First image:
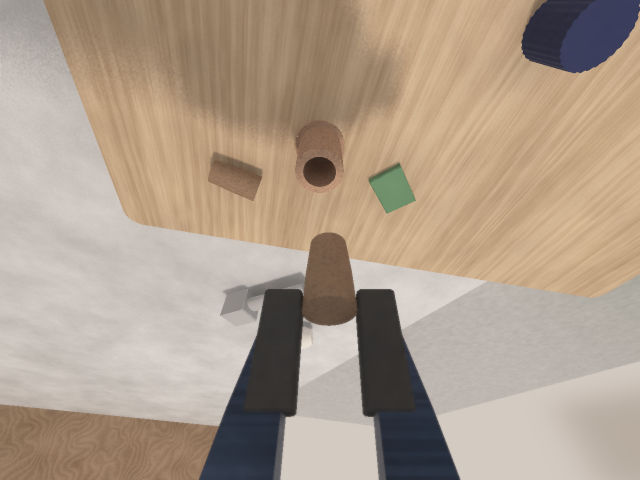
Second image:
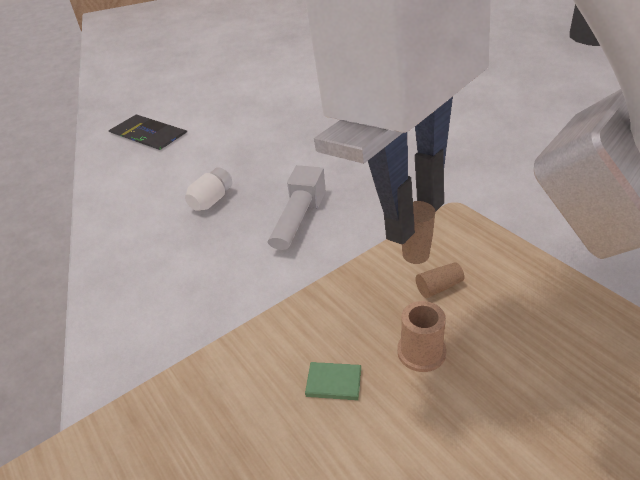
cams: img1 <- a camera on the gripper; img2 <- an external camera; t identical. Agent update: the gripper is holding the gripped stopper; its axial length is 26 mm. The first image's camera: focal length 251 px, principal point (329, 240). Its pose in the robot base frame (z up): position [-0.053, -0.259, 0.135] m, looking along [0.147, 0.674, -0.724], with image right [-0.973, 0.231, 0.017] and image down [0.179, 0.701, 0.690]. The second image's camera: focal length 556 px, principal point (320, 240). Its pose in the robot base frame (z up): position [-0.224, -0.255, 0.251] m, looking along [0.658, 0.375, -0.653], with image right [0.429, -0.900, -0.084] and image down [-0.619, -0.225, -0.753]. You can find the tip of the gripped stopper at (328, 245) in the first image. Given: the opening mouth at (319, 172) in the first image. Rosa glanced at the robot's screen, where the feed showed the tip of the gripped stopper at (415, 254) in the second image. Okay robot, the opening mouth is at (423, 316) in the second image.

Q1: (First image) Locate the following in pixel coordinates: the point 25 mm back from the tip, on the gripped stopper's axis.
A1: (329, 310)
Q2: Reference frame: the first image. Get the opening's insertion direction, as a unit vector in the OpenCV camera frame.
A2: [-0.02, -0.69, 0.72]
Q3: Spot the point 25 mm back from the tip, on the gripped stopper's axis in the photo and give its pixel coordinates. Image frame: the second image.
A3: (417, 212)
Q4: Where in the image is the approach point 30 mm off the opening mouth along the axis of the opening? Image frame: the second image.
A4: (425, 275)
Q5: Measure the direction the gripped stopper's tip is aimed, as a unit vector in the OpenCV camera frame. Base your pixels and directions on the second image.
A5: [0.08, 0.75, 0.65]
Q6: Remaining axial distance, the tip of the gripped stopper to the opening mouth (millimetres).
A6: 44.1 mm
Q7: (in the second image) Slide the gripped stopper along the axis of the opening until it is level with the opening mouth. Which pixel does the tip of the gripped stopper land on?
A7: (413, 317)
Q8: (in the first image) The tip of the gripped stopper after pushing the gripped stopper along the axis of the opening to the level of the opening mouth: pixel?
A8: (327, 179)
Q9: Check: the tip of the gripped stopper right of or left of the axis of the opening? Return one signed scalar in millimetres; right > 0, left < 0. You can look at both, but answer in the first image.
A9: +3.5
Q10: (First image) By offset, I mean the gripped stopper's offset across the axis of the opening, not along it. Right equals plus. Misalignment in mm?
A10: 3.5 mm
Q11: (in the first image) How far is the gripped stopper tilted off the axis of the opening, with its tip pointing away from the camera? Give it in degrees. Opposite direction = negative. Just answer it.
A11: 0
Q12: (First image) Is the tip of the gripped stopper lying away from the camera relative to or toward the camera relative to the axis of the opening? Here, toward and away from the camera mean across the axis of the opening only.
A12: Away
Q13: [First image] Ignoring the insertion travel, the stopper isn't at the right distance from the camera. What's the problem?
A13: It's too far from the camera.
